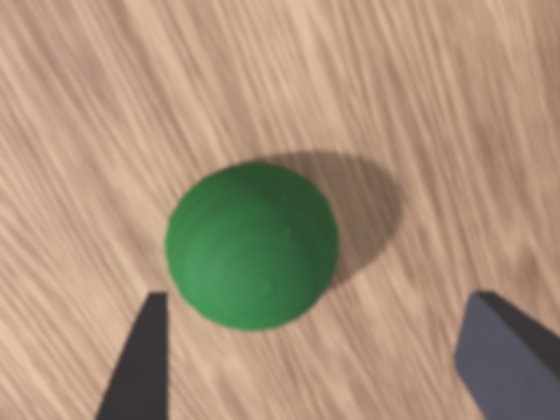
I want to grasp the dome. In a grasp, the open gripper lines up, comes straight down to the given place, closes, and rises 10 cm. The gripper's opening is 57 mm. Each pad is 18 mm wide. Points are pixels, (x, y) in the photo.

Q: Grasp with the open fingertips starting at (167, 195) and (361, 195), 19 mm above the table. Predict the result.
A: It slips out as the fingers close.
